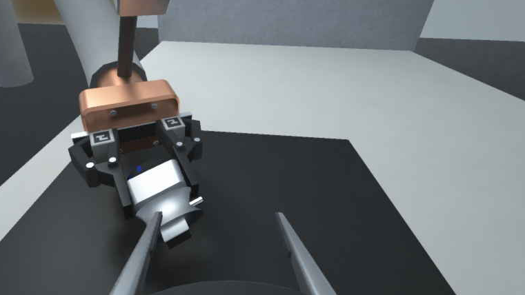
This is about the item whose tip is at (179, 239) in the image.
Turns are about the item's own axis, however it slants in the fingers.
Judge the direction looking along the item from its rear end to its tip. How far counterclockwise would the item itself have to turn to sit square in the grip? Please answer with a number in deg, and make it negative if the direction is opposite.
15
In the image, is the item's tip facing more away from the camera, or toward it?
Toward
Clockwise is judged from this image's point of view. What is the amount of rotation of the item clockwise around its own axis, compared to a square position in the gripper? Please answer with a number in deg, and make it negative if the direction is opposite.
-15
